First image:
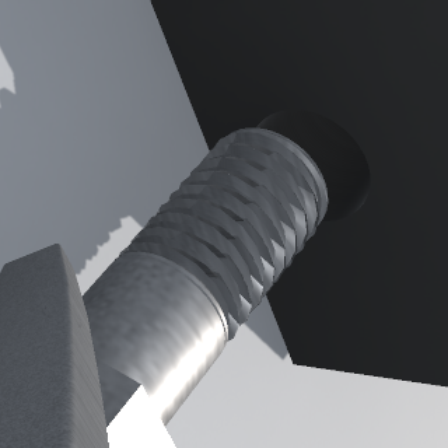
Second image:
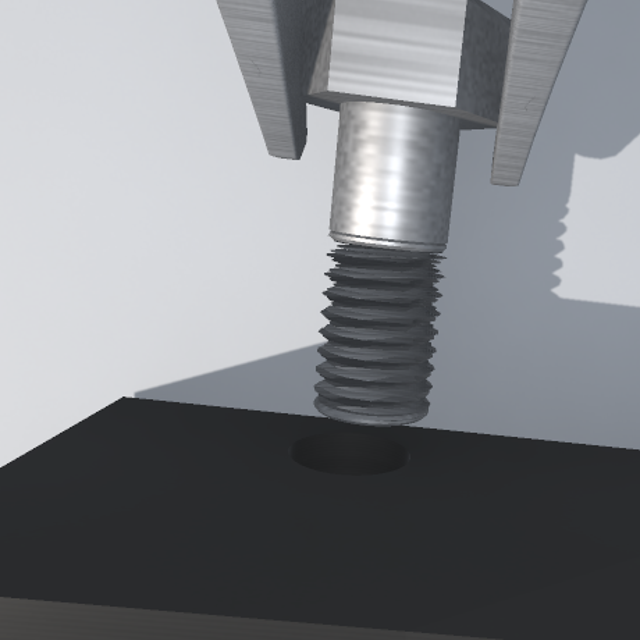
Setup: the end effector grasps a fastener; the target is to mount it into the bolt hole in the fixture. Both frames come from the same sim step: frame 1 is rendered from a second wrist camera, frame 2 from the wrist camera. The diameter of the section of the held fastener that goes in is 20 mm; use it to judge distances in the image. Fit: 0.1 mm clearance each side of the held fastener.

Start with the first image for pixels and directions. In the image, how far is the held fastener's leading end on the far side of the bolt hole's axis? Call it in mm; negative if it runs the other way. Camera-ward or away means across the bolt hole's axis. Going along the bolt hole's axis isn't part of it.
-0.5

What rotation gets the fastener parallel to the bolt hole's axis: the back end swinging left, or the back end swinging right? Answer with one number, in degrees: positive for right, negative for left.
+1

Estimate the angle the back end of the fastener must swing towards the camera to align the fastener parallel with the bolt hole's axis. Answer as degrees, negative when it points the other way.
+1

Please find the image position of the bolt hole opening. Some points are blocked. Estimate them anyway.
(308, 167)

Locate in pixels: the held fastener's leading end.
(271, 181)

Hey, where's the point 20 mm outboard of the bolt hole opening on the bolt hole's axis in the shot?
(244, 249)

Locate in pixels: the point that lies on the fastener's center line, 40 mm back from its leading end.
(120, 363)

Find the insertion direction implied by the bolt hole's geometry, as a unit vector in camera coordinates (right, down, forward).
[0.56, -0.70, 0.43]

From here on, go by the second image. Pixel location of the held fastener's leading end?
(371, 409)

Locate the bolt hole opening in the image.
(350, 452)

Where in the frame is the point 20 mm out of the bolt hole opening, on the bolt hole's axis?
(361, 336)

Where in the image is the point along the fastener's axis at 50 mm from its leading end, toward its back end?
(401, 111)

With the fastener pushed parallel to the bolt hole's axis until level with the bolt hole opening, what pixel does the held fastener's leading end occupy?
(367, 450)

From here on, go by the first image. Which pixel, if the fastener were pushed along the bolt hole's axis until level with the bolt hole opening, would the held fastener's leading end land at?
(293, 153)

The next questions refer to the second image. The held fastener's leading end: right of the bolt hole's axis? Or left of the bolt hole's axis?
right

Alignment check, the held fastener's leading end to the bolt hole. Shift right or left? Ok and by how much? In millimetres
left, 2.8 mm
